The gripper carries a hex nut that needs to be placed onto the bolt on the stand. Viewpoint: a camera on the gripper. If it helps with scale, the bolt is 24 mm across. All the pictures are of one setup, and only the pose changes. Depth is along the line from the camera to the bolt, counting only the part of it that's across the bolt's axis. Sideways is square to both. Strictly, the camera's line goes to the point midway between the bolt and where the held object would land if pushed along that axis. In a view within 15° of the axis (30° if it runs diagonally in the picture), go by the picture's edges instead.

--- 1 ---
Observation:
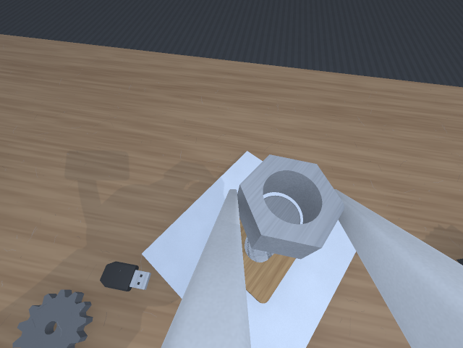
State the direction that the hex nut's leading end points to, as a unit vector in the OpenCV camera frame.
[-0.09, 0.54, 0.84]
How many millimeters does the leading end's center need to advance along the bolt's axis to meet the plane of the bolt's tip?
2.0 mm

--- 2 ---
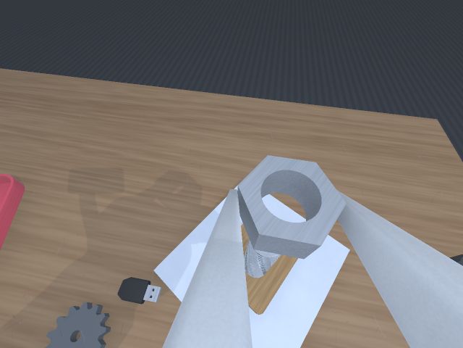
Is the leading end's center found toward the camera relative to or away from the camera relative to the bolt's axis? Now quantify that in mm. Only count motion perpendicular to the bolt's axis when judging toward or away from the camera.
0.0 mm
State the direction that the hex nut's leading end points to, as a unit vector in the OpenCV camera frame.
[-0.01, 0.57, 0.82]
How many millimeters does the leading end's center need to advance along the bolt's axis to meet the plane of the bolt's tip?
36.8 mm

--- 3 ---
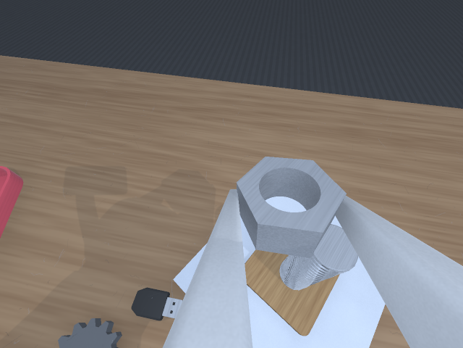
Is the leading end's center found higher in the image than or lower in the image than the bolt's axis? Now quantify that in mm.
Higher, 11.2 mm
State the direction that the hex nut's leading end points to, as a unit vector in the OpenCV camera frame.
[0.05, 0.71, 0.70]
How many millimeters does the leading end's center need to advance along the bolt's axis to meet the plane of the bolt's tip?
9.6 mm

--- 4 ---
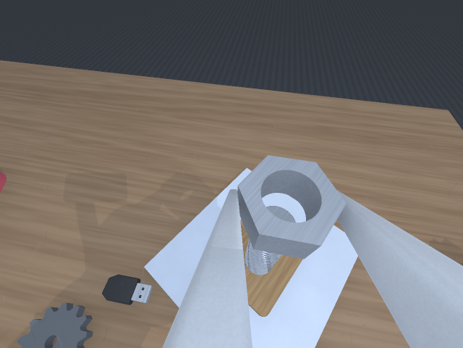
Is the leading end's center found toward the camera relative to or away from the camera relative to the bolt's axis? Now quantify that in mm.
Toward, 0.1 mm
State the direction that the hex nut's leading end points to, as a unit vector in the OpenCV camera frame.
[-0.01, 0.57, 0.82]
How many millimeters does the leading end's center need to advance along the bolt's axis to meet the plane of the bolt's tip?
12.2 mm

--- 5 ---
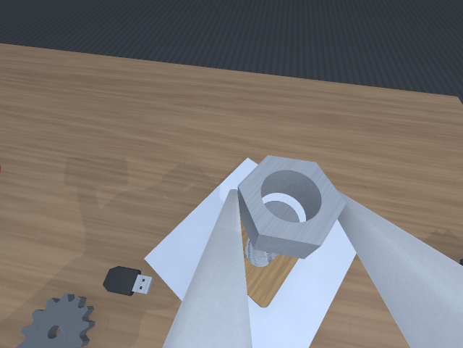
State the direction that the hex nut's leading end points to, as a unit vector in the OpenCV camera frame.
[-0.01, 0.57, 0.82]
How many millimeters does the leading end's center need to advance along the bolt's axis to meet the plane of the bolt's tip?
7.4 mm

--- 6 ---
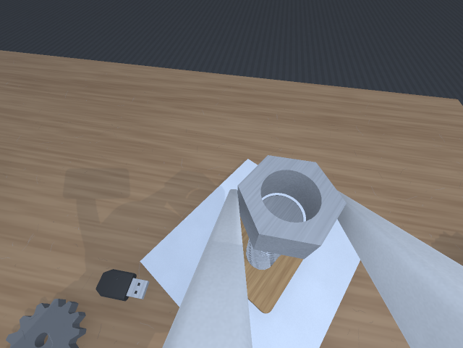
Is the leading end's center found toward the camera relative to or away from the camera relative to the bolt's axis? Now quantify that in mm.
Toward, 0.1 mm
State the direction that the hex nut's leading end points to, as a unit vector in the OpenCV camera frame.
[-0.01, 0.57, 0.82]
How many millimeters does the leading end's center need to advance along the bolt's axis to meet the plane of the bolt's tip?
0.4 mm
